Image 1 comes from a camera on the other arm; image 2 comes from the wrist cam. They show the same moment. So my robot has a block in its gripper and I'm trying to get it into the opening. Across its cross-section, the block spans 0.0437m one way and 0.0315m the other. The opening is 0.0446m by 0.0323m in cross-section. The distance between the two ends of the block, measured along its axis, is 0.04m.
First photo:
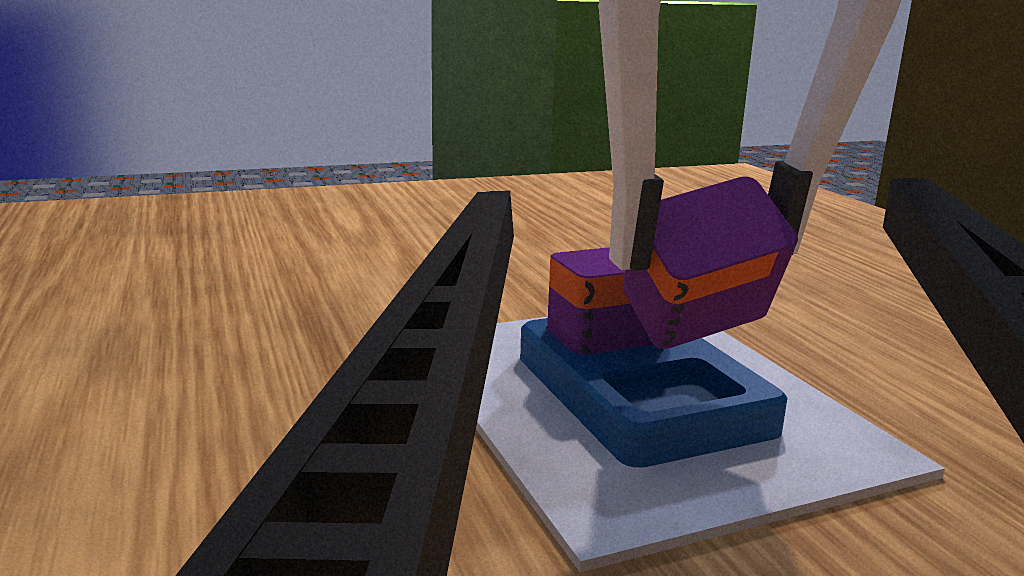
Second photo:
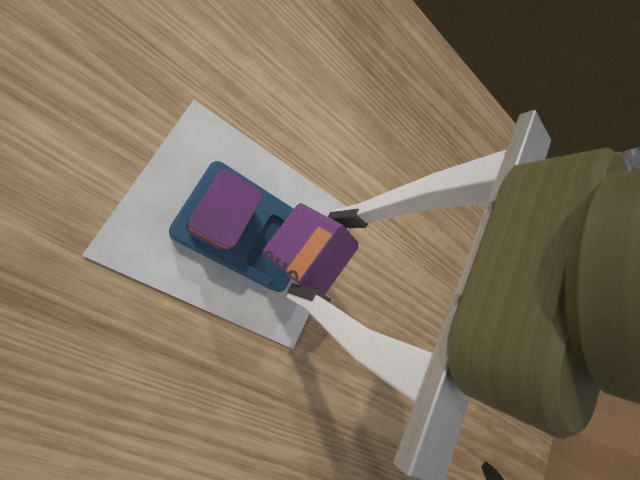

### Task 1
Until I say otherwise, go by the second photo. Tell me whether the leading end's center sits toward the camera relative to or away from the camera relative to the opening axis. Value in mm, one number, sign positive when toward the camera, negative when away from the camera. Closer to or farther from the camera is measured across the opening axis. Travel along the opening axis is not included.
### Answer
-2.9

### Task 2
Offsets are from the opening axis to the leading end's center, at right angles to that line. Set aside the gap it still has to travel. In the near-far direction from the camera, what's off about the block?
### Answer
It's too far from the camera.

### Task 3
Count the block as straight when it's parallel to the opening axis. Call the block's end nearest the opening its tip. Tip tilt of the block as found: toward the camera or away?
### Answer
As found, the tip is tilted 17° toward the camera.

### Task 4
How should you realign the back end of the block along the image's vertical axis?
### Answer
Tilt it up

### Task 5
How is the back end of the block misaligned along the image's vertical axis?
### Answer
Tilted down

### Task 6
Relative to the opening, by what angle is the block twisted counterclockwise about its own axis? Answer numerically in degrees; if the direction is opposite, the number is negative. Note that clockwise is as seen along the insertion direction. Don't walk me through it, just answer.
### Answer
-2

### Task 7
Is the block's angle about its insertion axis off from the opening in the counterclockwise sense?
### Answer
No.

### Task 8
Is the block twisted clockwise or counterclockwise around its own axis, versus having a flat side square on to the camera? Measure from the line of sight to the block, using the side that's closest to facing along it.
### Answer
Clockwise
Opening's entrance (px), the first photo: (672, 382)
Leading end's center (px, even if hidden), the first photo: (694, 298)
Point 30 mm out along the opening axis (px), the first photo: (680, 304)
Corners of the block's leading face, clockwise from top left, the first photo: (620, 282), (727, 250), (770, 314), (657, 351)
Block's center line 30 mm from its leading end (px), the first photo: (709, 244)
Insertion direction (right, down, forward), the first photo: [-0.03, 0.94, 0.34]
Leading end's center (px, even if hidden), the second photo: (292, 237)
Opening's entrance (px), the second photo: (275, 246)
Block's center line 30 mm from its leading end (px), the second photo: (321, 256)
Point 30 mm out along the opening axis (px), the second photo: (289, 245)
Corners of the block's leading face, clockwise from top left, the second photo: (299, 201), (320, 222), (286, 269), (260, 253)
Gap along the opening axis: 31.1 mm
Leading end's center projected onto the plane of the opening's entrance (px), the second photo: (278, 239)
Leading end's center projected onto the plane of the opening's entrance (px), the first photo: (685, 378)
